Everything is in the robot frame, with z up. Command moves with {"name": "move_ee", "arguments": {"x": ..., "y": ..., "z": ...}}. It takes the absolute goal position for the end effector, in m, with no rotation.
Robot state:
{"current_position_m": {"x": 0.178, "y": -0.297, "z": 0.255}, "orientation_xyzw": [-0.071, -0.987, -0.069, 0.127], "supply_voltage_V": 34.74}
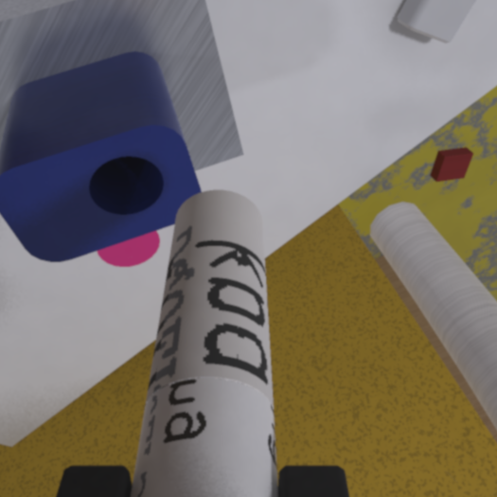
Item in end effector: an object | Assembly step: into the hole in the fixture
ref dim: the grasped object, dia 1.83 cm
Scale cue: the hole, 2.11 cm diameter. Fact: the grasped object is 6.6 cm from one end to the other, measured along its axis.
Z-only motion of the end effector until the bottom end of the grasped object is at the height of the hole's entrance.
{"name": "move_ee", "arguments": {"x": 0.178, "y": -0.297, "z": 0.215}}
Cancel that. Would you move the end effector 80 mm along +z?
{"name": "move_ee", "arguments": {"x": 0.178, "y": -0.297, "z": 0.335}}
